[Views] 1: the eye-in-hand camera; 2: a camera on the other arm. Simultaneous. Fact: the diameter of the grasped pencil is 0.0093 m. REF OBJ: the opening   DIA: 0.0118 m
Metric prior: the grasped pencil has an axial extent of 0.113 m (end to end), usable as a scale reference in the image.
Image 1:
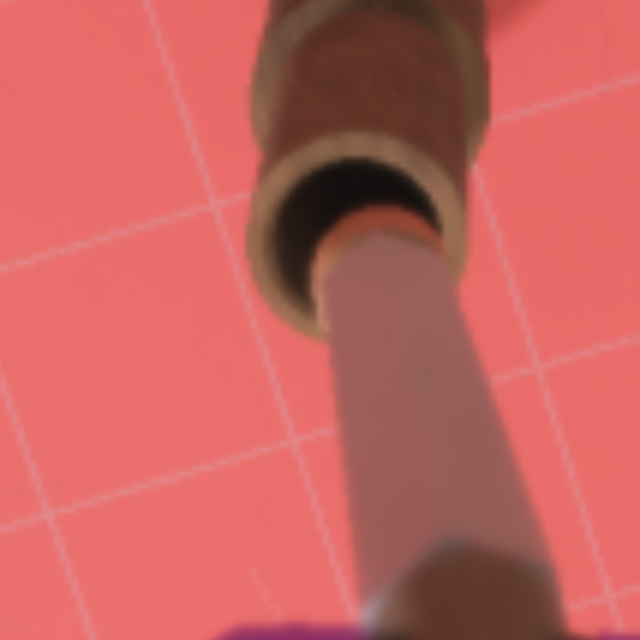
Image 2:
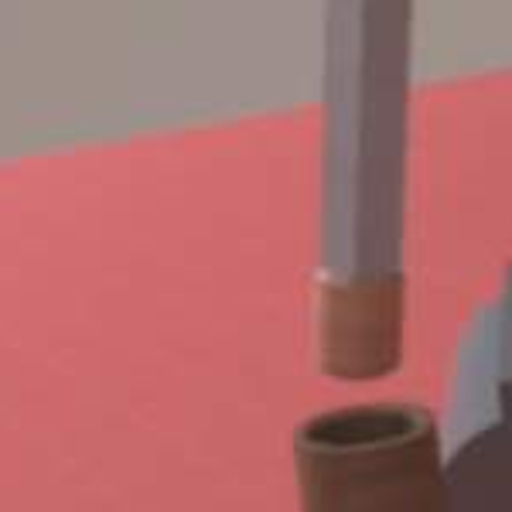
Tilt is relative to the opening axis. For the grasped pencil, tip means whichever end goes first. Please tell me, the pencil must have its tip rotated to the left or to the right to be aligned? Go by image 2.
To the right.

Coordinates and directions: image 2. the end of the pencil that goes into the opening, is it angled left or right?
left

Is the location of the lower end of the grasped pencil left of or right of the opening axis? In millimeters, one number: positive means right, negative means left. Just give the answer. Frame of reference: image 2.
+0.1

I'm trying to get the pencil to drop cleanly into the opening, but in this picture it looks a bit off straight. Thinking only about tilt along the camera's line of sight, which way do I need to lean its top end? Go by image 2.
Away from the camera

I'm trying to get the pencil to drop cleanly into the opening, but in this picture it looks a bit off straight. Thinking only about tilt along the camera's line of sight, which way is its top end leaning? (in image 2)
Toward the camera

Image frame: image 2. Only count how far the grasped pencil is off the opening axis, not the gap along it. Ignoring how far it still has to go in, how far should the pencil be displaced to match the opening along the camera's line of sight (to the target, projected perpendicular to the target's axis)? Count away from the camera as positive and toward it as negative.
+1.8 mm

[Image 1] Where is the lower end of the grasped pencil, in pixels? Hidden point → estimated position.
[381, 273]

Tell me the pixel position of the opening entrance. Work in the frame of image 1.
[357, 242]

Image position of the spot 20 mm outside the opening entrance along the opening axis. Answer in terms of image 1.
[349, 333]

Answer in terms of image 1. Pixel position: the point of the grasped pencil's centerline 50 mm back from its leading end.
[417, 423]

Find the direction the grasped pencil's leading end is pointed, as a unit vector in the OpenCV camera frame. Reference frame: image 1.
[-0.14, -0.08, 0.99]

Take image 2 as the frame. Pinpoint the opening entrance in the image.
[363, 425]

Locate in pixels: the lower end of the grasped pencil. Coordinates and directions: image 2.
[357, 369]

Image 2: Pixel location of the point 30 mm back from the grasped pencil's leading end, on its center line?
[366, 84]

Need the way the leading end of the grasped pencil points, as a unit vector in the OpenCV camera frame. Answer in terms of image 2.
[-0.06, 0.96, 0.28]

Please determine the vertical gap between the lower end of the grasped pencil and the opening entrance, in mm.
6.7 mm

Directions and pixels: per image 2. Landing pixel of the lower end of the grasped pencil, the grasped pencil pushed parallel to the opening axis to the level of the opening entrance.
[365, 430]

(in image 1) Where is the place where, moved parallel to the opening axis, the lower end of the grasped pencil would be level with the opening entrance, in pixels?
[383, 244]
